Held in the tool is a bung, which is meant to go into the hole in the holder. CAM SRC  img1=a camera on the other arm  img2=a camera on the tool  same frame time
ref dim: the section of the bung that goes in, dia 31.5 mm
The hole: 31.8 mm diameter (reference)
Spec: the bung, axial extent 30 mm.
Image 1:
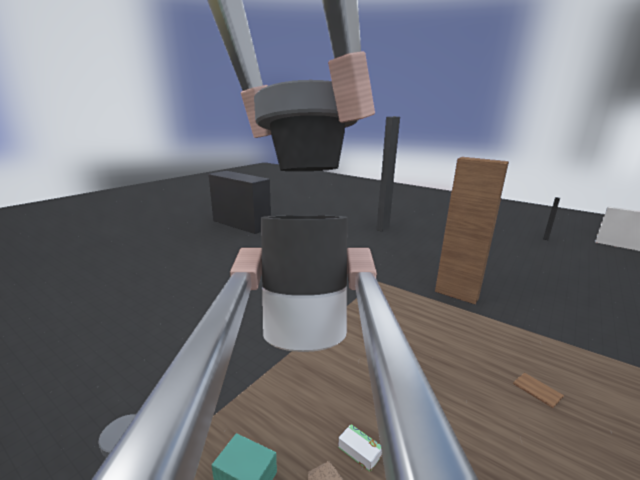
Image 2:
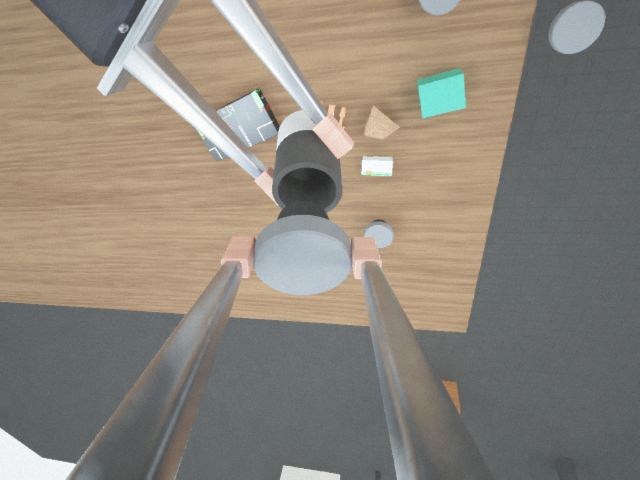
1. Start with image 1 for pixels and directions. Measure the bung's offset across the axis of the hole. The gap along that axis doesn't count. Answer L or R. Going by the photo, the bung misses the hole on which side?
R
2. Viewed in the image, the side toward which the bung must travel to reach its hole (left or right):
Left
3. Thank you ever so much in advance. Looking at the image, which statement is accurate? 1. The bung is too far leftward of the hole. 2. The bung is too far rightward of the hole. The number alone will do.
2
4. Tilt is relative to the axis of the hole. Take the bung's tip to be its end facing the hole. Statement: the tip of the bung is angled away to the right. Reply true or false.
true
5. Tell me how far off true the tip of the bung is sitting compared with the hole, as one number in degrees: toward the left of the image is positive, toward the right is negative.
-2°
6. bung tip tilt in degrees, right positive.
2
